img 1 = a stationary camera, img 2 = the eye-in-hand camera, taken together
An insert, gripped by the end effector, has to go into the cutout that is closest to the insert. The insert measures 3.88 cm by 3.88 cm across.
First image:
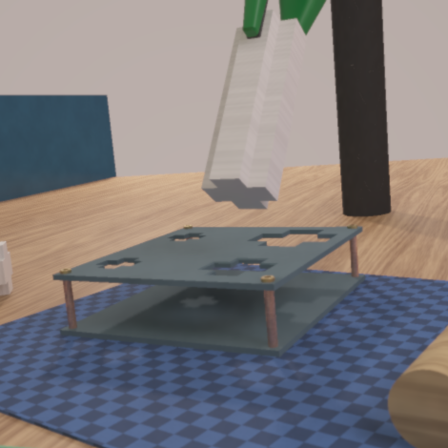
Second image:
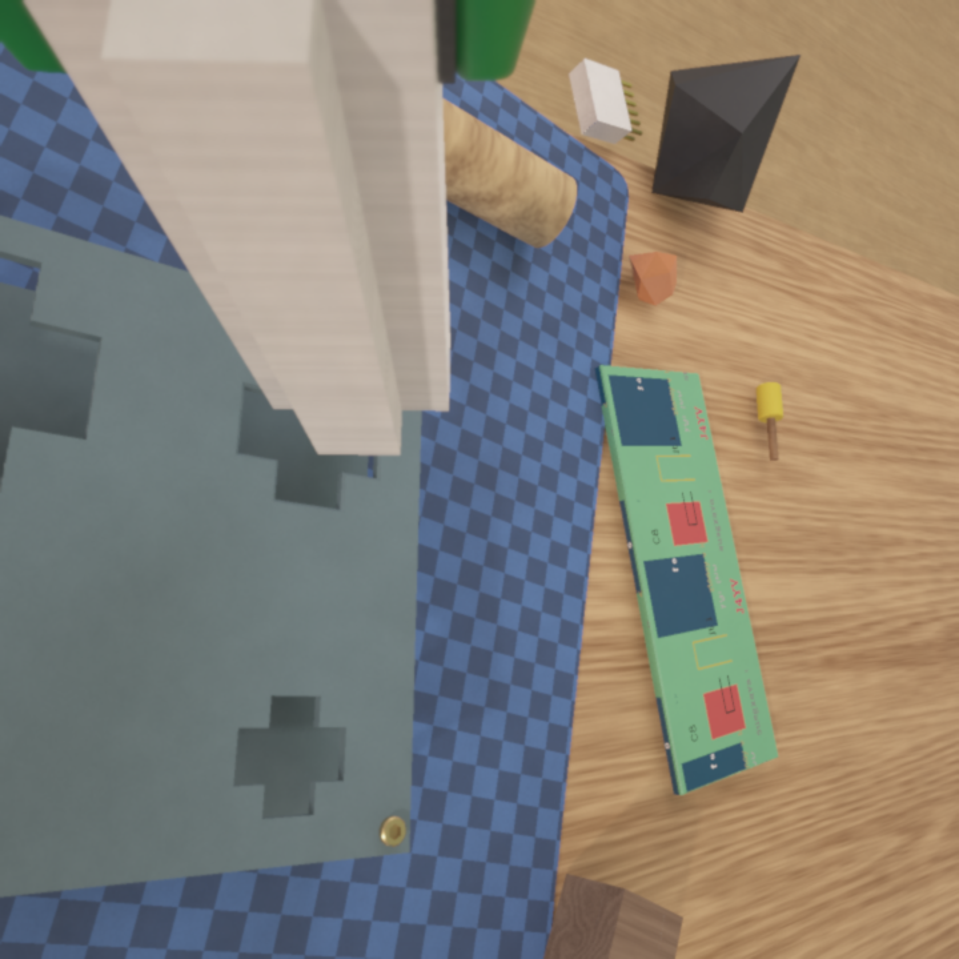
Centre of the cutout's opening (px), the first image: (237, 266)
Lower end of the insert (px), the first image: (239, 194)
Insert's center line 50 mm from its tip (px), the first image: (254, 116)
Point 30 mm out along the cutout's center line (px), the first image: (232, 213)
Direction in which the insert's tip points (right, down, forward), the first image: [-0.19, 0.92, -0.34]
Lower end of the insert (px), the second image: (363, 372)
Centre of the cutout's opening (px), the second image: (314, 433)
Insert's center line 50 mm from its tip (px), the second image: (327, 246)
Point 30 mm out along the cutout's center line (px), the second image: (365, 399)
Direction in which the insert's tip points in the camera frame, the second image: [-0.02, 0.29, 0.96]
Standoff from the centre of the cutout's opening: 39.3 mm
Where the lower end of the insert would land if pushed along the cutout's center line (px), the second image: (295, 422)
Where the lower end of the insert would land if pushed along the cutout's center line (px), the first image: (244, 264)

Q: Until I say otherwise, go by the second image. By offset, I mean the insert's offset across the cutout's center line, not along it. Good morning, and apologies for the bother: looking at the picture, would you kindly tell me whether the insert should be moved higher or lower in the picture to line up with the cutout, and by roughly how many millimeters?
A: Lower, by 2.1 mm

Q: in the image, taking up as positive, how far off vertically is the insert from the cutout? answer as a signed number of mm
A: +2.1 mm

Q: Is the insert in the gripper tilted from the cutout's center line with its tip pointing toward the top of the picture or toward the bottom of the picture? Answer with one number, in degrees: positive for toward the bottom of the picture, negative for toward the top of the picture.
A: 1

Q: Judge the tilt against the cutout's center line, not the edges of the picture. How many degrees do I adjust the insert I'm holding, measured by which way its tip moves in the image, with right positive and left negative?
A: -33°

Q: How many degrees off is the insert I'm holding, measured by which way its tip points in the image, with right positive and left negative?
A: 33°

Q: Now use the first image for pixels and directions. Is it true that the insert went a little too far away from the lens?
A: Yes
